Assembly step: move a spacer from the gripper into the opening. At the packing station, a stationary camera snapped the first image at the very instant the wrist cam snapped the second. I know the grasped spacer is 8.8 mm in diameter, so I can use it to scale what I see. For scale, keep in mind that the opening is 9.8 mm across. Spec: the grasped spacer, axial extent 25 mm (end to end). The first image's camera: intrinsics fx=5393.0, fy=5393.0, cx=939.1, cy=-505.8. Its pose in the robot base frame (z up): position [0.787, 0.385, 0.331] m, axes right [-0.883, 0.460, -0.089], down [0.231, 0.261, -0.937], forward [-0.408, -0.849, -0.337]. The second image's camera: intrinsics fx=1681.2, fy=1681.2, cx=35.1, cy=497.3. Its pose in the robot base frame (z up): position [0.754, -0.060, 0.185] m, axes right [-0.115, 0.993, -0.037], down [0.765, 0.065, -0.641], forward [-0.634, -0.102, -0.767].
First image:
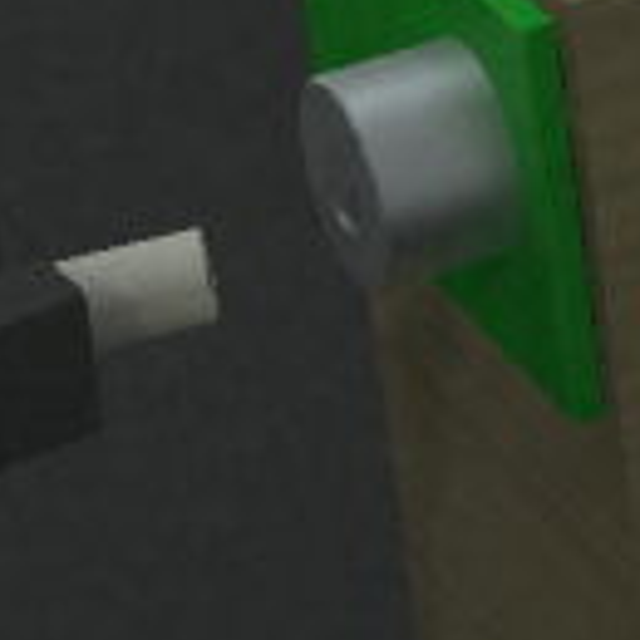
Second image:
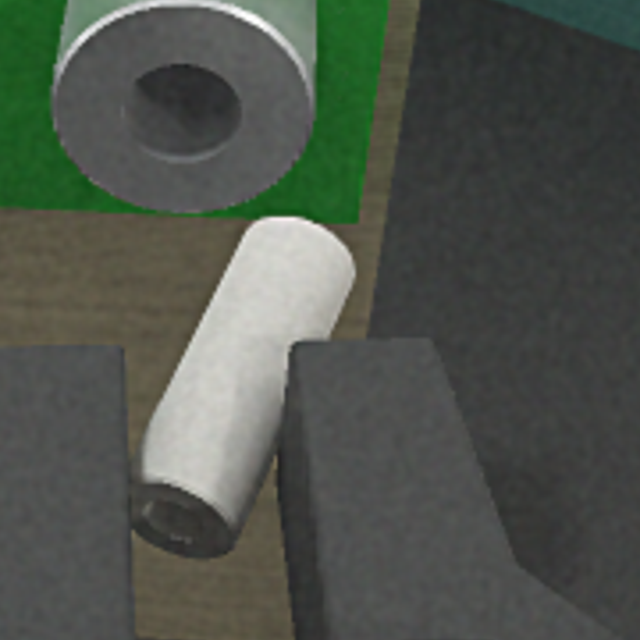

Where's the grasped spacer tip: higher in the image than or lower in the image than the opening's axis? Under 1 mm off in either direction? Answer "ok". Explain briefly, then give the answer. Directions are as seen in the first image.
Leading end at (209, 274), opening at (341, 185)
Gap along the axis ≈ 17.0 mm
Pushed straight in, it lands at (378, 222)
Its miss has a component of 46.1 px toward the bottom of the picture
Scale that way ≈ 10.55 px/mm
Offset = 46.1 / 10.55 = 4.4 mm
So: lower
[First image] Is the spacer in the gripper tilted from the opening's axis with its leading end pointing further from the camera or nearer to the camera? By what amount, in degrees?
nearer, 18 deg
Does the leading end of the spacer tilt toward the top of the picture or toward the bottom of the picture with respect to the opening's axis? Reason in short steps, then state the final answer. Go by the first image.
Leading end at (209, 274)
10 mm back along its center line: (103, 300)
If it were straight, that would be at (107, 305)
The difference has a component of 6.3 px toward the top of the picture
At about 10.84 px/mm, that's 6.3 / 10.84 = 0.6 mm
Its rear end leans asin(0.6 / 10) = 3° that way, so its leading end points toward the bottom of the picture
So: down
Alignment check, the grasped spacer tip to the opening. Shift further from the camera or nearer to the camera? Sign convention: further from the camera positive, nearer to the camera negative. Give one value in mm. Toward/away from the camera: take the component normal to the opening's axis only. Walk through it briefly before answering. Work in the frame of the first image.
The first image: leading end at (209, 274), opening at (341, 185)
The second image: leading end at (297, 260), opening at (181, 114)
Let g be the gap along the axis, d the offset away from the first image's camera, and s the offset downward in the first image
s ≈ 4.4 mm
In the first image it looks 14.0 mm out along the axis: 0.96 g + 0.28 d = 14.0
In the second image it looks 9.7 mm across the axis (right is positive): -0.86 d + 0.51 s = 9.7
Solving: g = 17.1 mm, d = -8.7 mm
So: 8.7
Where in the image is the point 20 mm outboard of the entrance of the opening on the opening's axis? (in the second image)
(164, 282)
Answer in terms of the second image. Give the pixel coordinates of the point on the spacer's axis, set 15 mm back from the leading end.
(227, 409)
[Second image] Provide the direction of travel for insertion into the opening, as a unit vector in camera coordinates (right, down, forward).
[0.12, -0.76, 0.63]
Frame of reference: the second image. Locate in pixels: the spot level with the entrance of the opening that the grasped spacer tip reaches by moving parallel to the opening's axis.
(301, 118)
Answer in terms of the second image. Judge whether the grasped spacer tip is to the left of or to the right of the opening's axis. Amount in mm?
right, 9.7 mm
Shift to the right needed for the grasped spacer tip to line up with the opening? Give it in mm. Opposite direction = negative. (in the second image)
-9.7
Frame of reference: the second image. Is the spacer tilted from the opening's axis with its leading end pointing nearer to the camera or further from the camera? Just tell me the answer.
nearer
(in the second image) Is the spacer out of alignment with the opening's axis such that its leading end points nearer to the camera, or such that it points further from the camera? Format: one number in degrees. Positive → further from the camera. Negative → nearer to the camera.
-5
